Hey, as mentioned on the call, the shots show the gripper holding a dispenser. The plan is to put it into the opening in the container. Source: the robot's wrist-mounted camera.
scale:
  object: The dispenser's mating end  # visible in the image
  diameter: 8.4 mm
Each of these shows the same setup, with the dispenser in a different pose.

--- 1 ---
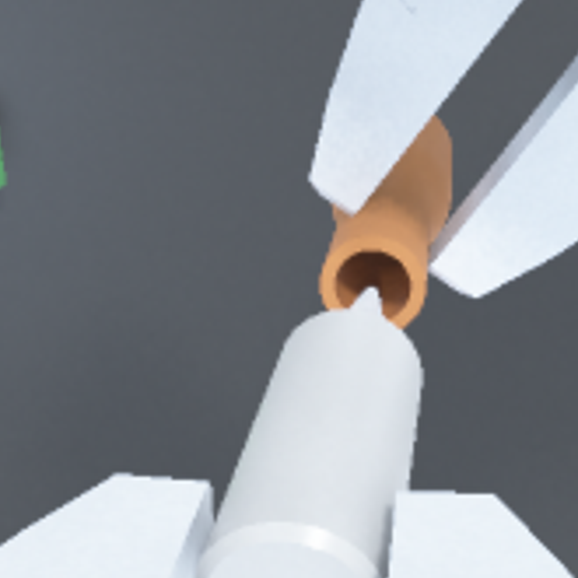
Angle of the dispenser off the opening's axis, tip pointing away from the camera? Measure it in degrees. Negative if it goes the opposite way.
-3
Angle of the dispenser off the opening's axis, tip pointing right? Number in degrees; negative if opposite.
1
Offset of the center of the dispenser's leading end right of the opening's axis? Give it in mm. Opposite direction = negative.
0.0
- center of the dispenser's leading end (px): (371, 294)
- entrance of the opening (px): (372, 286)
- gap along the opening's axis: 2.9 mm

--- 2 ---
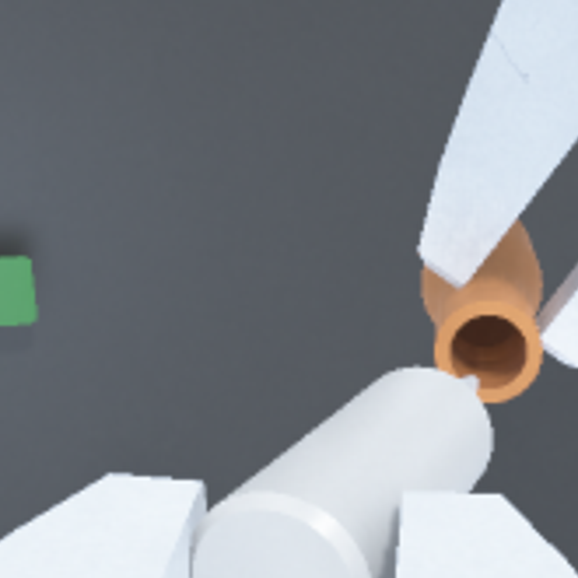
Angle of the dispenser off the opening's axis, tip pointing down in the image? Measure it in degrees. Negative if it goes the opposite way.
1
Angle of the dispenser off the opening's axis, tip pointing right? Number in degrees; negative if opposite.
13
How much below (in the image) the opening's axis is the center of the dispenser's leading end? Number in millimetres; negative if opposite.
3.6
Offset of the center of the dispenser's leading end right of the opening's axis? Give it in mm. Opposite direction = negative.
-2.0
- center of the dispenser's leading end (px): (471, 382)
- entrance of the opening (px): (488, 352)
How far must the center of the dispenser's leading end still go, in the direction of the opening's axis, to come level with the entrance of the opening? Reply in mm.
Unclear from nearly end-on: roughly 0 to 8 mm. A side view would settle it.

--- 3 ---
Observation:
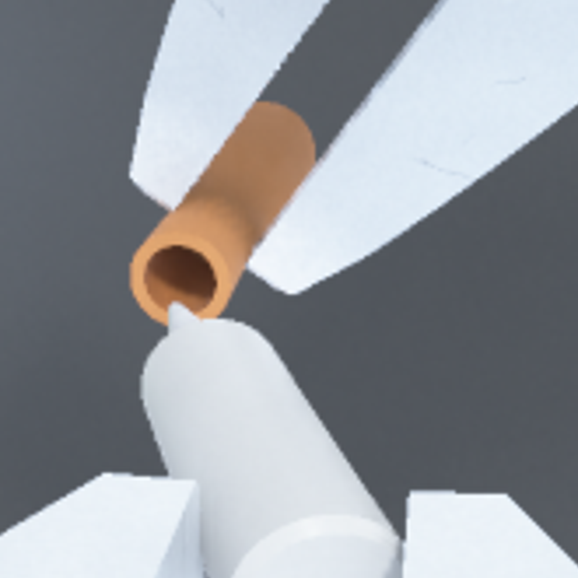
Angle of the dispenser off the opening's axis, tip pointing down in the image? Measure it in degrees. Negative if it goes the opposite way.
-1
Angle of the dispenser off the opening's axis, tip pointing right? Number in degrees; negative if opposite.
-21
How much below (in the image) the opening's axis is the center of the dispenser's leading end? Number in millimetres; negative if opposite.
0.6
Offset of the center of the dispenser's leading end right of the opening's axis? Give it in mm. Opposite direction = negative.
1.3
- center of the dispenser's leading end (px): (175, 309)
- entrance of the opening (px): (180, 280)
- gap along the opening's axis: 8.8 mm

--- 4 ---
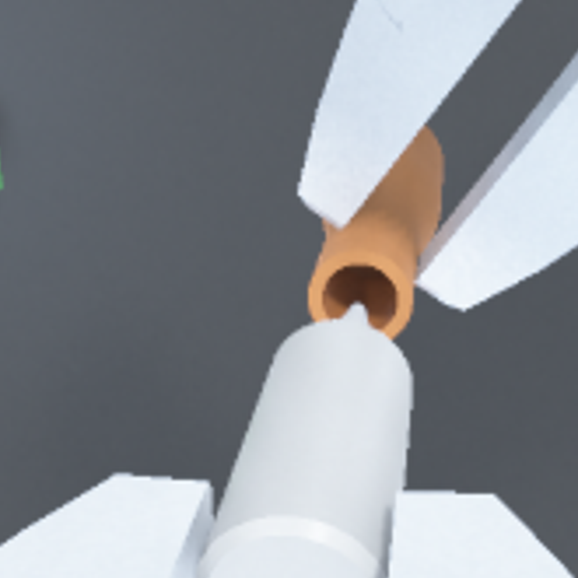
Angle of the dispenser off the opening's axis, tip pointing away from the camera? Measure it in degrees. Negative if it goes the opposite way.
0
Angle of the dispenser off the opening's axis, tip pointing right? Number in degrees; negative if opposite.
0
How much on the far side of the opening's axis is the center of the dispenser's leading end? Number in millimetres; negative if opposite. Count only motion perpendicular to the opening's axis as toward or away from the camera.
0.0
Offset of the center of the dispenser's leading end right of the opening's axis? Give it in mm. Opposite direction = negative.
0.0
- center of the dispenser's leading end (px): (357, 310)
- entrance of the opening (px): (360, 299)
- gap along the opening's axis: 3.8 mm

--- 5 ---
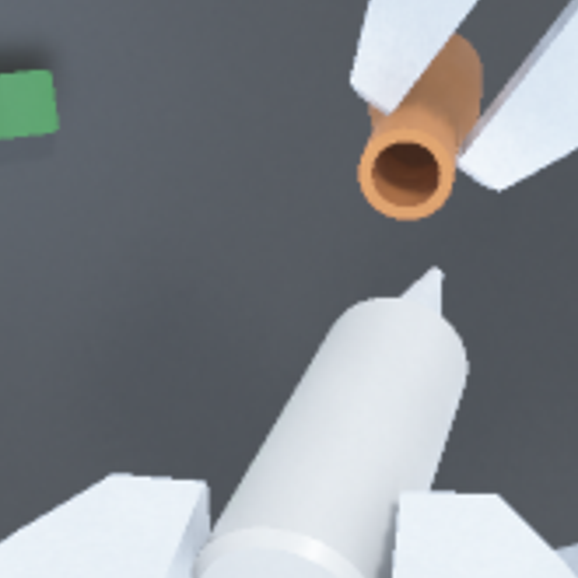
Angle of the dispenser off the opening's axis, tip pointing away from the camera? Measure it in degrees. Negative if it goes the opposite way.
-5
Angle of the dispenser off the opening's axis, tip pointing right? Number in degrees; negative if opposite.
6
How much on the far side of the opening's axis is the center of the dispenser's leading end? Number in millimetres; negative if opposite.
4.3
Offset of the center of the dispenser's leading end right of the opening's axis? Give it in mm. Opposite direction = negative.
6.0
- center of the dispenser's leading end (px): (435, 274)
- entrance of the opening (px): (406, 174)
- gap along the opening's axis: 24.2 mm

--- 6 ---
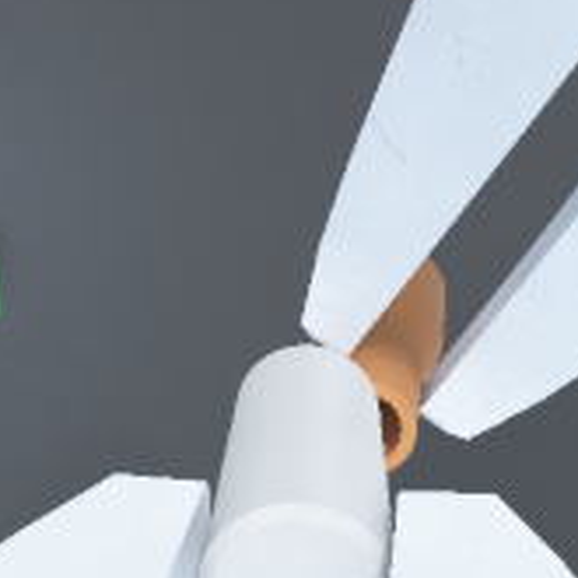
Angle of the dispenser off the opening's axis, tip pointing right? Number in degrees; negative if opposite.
-5
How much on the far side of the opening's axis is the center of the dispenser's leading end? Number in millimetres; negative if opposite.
-7.9
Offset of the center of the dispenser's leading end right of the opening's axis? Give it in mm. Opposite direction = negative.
-8.5
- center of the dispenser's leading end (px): (311, 350)
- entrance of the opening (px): (363, 428)
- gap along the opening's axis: 1.2 mm

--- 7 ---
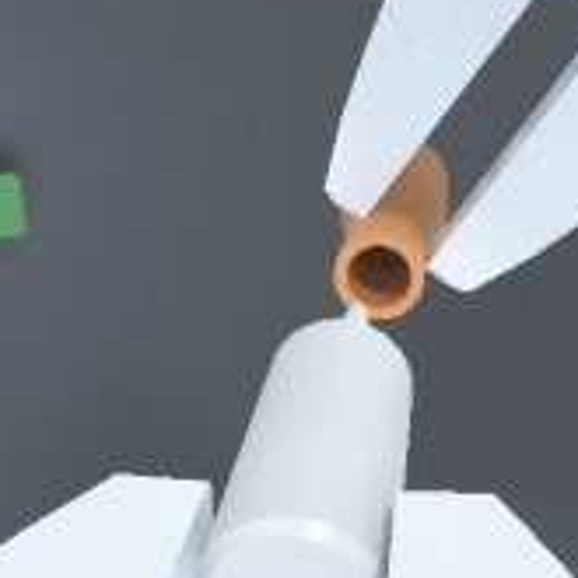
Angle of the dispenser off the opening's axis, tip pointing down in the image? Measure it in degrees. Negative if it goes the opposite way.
-4
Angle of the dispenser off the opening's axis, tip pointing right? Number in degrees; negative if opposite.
0
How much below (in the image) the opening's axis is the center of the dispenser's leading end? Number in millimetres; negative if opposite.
-3.7
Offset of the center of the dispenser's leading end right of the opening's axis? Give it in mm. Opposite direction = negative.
-0.7
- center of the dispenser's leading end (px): (357, 310)
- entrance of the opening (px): (379, 276)
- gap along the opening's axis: 29.8 mm

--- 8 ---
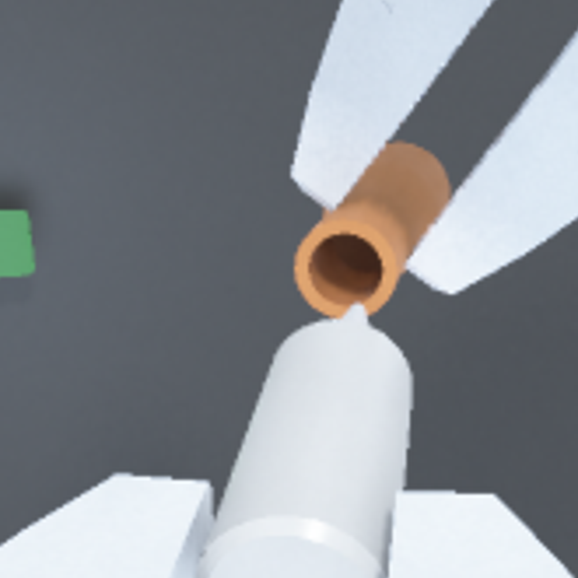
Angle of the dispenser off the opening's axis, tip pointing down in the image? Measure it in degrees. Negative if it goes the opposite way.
-7
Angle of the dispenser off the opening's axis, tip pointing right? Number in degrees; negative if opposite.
-2
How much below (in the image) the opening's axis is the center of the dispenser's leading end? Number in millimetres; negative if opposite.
3.5
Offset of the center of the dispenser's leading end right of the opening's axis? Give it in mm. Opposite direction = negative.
2.3
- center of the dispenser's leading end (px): (357, 310)
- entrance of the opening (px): (345, 269)
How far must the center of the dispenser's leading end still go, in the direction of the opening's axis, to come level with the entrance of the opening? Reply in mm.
Unclear from nearly end-on: roughly 0 to 15 mm. A side view would settle it.
